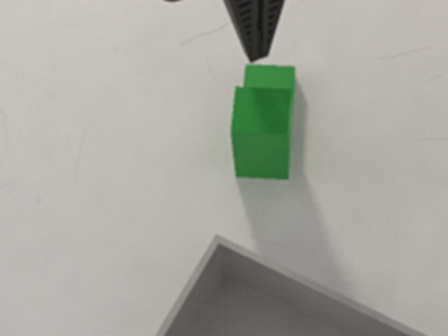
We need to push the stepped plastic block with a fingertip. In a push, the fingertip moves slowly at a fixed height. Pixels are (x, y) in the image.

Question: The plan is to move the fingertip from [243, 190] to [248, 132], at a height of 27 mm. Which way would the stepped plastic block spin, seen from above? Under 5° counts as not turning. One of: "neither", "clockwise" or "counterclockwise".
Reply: clockwise

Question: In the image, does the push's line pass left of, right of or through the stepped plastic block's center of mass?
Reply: Left of it

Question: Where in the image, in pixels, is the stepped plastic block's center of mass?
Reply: [263, 126]

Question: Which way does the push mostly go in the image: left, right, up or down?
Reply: up
